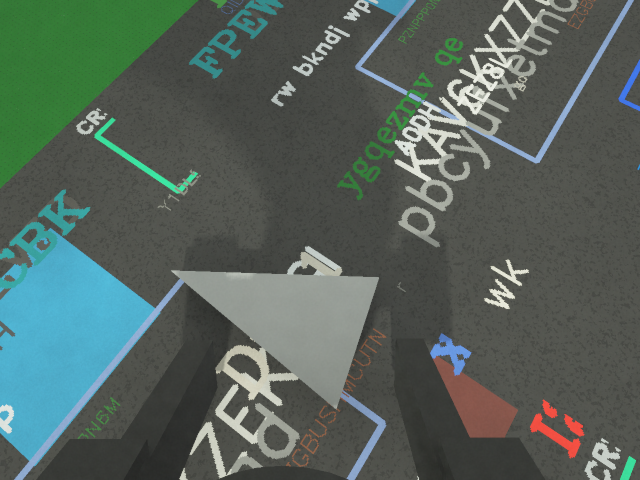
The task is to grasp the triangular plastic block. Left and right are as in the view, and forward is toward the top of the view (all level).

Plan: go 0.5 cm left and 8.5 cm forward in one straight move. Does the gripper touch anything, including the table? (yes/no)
yes
